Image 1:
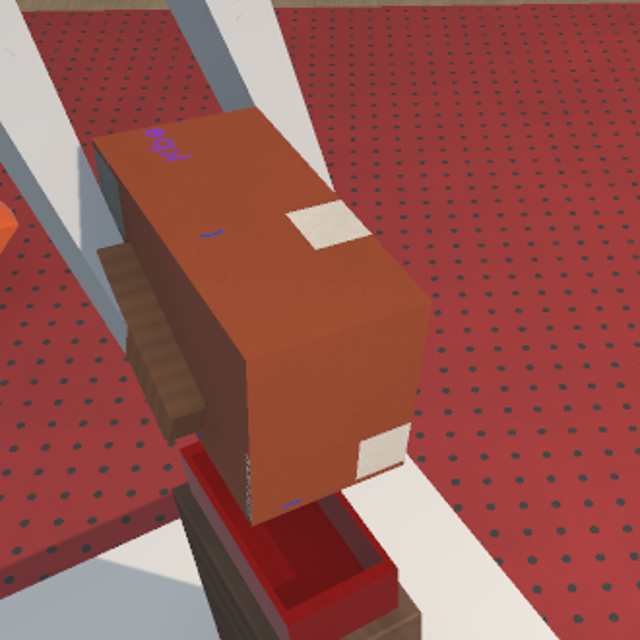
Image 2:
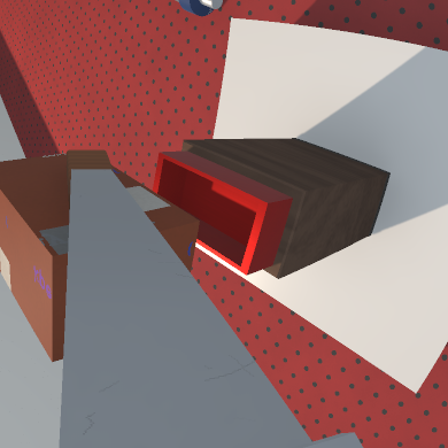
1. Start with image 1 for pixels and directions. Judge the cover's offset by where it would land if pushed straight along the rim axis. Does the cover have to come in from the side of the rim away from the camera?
Yes
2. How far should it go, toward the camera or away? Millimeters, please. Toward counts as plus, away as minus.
+2.7 mm
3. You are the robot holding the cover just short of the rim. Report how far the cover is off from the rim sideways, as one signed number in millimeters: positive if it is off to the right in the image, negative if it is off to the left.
-0.9 mm
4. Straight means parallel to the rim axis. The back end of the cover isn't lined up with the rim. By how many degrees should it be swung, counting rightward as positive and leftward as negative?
-6.2°
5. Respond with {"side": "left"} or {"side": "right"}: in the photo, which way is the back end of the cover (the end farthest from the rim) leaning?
{"side": "right"}
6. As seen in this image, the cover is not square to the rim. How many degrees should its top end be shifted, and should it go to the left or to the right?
6.2 degrees, to the left
